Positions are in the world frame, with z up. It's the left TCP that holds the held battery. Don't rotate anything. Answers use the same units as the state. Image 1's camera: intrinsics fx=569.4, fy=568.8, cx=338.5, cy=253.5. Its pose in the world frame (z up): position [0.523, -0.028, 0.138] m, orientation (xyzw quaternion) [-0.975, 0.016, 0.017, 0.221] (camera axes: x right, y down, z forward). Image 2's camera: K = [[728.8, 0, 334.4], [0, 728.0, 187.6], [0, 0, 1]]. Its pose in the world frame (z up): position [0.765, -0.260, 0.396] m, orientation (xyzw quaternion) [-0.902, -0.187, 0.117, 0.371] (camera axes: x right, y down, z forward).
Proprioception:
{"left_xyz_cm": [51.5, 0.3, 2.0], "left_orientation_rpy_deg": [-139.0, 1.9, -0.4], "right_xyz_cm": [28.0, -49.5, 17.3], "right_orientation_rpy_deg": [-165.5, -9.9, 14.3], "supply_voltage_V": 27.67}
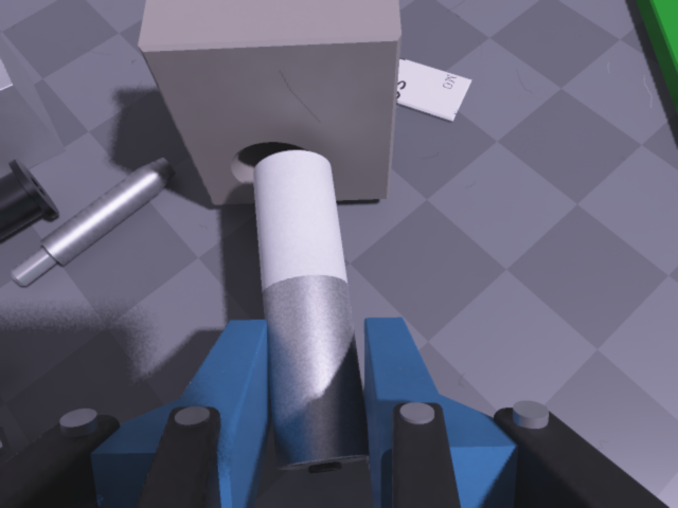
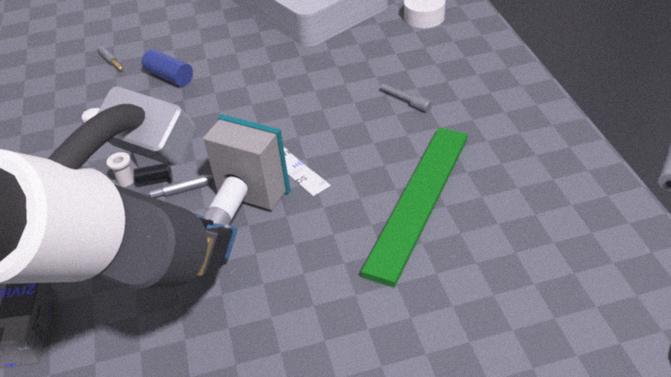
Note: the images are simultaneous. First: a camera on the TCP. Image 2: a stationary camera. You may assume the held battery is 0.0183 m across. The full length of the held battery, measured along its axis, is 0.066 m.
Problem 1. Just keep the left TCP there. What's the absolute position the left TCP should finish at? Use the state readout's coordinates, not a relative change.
[51.5, 0.3, 2.0]
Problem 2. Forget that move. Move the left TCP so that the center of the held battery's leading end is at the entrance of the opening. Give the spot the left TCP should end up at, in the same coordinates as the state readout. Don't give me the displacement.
[51.0, 0.7, 1.5]
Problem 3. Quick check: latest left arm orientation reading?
[-139.0, 1.9, -0.4]
